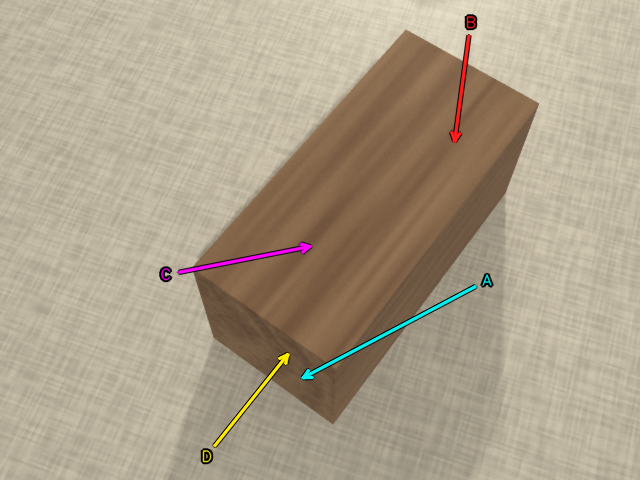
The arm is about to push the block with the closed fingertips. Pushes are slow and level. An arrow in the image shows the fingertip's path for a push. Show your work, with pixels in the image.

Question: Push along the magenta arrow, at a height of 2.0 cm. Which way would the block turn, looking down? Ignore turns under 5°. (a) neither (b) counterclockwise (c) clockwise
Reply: Center of mass: [369, 225]
Path: [179, 272] to [309, 246]
Looking along the push, its line passes 0.1 cm right of the center of mass.
The fingertip meets that side 49° from head-on, so it slides along it, and the force ends up right of the center of mass.
That turns it counterclockwise.
Answer: b
